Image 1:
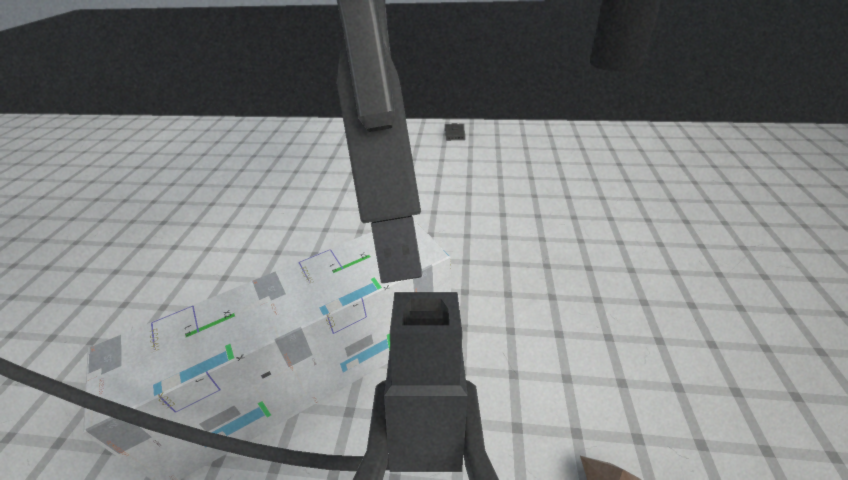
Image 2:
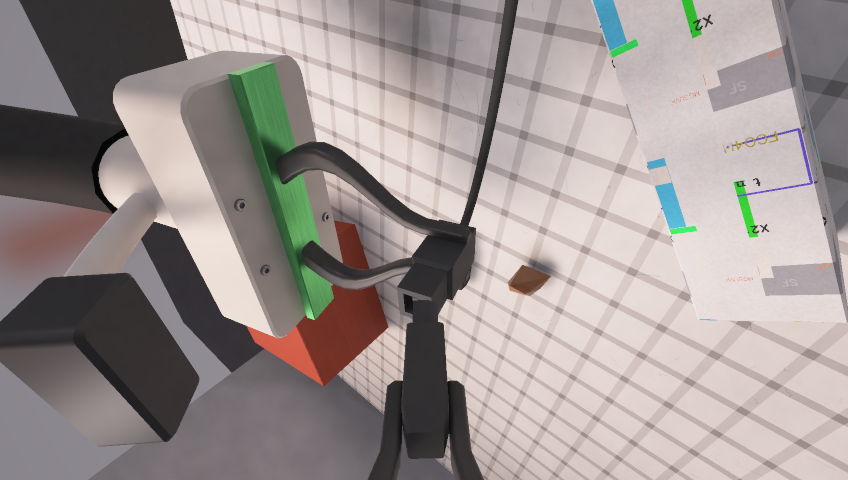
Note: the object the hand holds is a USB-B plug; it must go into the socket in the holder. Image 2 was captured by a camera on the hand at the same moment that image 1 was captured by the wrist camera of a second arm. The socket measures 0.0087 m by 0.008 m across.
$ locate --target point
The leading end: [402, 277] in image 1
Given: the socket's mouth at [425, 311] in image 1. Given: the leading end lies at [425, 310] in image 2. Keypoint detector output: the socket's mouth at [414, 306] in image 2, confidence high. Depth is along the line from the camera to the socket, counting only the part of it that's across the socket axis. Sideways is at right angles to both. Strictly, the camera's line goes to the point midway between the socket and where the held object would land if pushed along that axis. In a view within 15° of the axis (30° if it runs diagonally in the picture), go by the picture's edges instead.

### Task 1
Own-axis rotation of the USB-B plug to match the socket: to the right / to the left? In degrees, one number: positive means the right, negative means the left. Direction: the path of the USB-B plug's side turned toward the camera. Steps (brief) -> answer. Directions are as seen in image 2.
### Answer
Across its leading end, its midline runs from [413, 310] to [437, 309]
Matched to the socket, that would run from [413, 310] to [437, 310]
So it's rolled about 2° to the left
Answer: 2
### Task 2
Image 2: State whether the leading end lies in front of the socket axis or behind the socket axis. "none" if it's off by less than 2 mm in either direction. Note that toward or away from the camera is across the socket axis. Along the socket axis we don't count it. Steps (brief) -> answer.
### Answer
Image 2: leading end at [425, 310], socket at [414, 306]
Image 1: leading end at [402, 277], socket at [425, 311]
Let g be the gap along the axis, d the offset away from image 2's camera, and s the offset to the right in image 2
s ≈ 3.5 mm
In image 2 it looks -0.8 mm out along the axis: 0.81 g + 0.59 d - 0.01 s = -0.8
In image 1 it looks -4.6 mm across the axis (right is positive): 0.92 d + 0.4 s = -4.6
Solving: g = 3.8 mm, d = -6.5 mm
Answer: in front
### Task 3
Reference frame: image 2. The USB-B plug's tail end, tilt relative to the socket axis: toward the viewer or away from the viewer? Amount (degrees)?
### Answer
19 deg toward
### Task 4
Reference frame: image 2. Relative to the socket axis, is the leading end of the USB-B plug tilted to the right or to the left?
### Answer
left
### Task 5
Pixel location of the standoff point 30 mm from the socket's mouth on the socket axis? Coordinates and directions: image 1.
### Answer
[425, 159]
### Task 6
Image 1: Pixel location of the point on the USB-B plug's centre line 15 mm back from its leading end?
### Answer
[390, 203]
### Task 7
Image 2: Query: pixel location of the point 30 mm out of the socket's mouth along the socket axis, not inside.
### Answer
[366, 382]
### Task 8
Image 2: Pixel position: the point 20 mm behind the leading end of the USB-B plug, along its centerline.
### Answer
[425, 358]
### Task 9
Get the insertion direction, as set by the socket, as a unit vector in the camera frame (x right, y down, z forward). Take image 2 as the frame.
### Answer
[0.42, -0.56, 0.72]
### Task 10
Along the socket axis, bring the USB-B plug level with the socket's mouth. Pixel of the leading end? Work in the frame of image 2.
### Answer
[430, 301]
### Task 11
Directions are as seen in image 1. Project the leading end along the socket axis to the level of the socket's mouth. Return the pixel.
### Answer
[403, 293]
